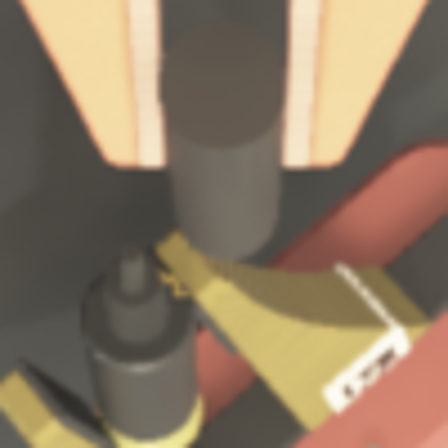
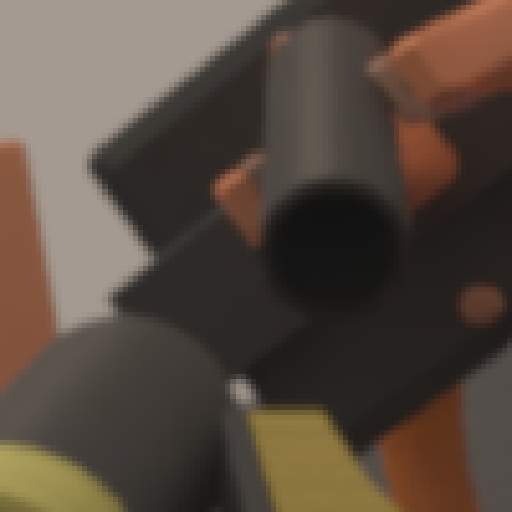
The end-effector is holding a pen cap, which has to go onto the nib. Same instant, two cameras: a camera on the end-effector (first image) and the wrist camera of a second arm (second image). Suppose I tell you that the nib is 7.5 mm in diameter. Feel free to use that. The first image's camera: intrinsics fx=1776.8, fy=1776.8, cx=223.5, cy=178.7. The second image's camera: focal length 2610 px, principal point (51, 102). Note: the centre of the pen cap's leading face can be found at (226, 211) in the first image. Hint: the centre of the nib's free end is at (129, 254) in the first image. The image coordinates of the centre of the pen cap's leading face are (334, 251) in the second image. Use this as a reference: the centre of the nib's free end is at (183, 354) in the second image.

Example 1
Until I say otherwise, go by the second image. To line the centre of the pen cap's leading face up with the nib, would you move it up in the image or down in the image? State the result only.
down
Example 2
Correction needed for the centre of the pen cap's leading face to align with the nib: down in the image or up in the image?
down
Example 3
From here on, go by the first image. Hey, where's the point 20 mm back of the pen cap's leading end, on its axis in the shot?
(225, 165)
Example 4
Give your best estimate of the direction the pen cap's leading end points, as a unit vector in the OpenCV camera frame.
[0.01, 0.24, 0.97]
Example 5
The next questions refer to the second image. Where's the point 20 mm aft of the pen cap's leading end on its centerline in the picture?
(332, 168)
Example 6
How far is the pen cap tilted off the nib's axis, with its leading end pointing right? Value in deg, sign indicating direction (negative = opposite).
7
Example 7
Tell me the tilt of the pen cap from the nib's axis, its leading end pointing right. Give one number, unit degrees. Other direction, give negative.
7
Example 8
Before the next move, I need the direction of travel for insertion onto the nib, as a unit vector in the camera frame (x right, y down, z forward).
[-0.22, 0.13, -0.97]
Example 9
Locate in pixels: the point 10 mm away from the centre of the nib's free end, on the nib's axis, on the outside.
(207, 323)
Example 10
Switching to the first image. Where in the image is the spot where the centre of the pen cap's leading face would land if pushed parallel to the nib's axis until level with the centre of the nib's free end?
(226, 243)
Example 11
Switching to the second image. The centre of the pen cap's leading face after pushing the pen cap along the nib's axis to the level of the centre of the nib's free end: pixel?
(318, 276)
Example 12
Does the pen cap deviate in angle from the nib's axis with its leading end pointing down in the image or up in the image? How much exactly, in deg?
8° down
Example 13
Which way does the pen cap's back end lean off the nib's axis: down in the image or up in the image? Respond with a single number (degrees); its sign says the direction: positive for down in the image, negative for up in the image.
-8
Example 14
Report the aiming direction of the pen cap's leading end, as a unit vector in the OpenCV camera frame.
[-0.10, 0.27, -0.96]
